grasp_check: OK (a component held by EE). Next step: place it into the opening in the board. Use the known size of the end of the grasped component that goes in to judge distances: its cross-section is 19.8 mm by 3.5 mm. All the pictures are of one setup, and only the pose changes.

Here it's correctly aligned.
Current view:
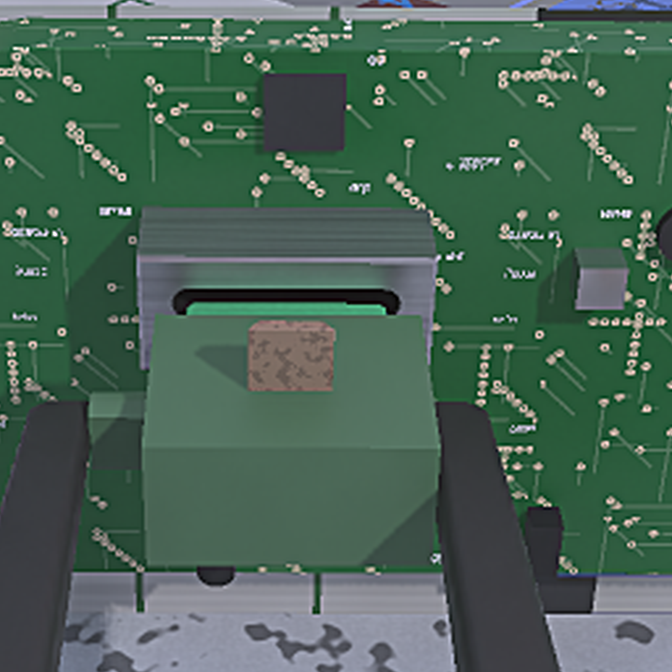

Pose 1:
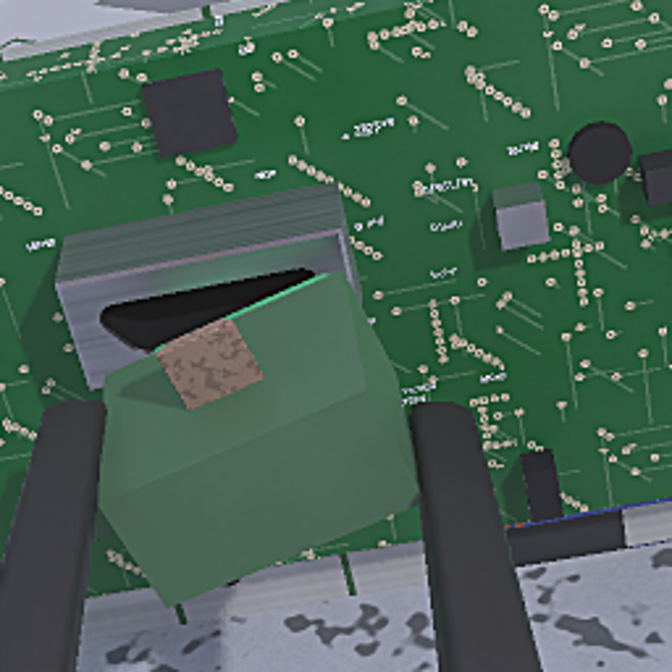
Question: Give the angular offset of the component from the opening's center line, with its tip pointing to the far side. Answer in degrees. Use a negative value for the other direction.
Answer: +1.8

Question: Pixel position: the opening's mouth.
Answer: (211, 313)
